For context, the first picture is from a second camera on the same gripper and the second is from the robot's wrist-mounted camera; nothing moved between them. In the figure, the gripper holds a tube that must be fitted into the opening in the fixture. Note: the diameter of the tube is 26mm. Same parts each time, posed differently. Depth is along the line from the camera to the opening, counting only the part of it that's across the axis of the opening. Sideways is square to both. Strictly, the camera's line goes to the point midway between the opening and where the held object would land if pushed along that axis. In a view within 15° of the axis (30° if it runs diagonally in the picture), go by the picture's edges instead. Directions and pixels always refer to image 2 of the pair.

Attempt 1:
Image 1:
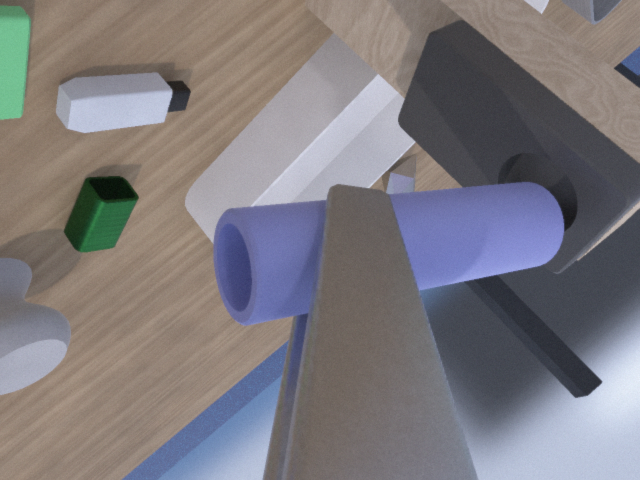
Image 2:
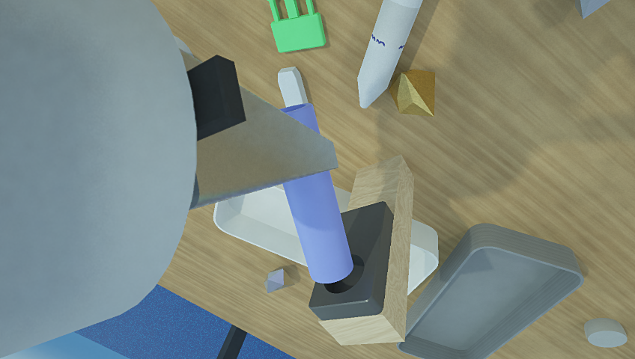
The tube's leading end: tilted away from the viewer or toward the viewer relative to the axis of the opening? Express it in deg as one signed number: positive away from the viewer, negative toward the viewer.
-3
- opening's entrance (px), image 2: (343, 273)
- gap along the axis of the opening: 11.8 mm

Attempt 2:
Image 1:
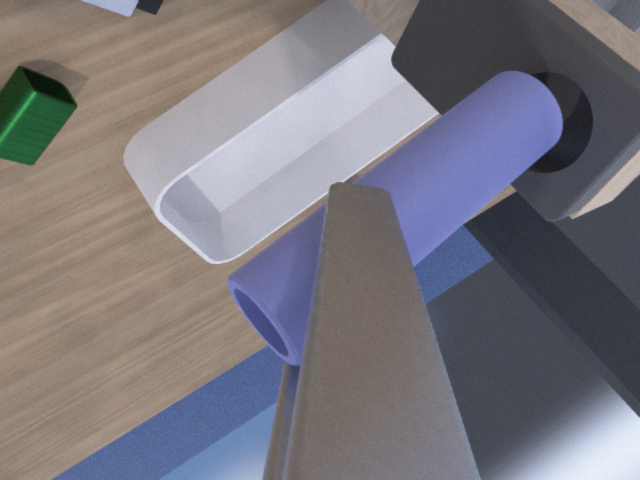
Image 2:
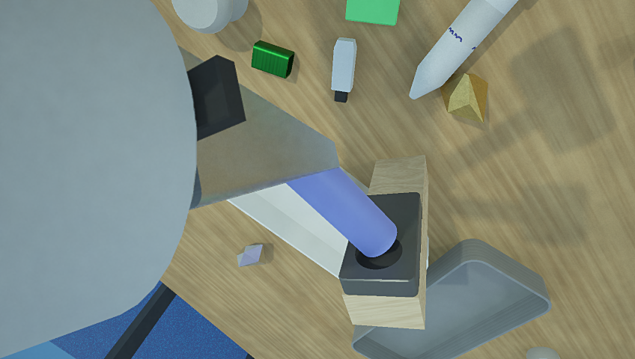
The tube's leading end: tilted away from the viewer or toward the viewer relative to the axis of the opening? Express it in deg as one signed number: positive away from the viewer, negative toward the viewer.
1
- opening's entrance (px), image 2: (378, 251)
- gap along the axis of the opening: 5.6 mm

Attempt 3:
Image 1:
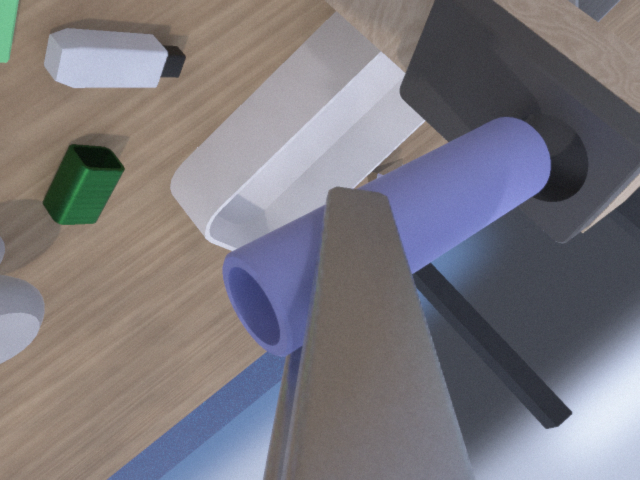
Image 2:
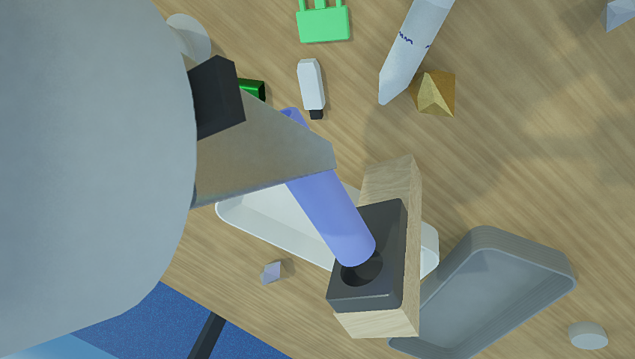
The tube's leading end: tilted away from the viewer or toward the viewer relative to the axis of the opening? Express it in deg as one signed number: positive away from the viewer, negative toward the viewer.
0
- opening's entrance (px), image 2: (361, 266)
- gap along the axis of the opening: 10.1 mm
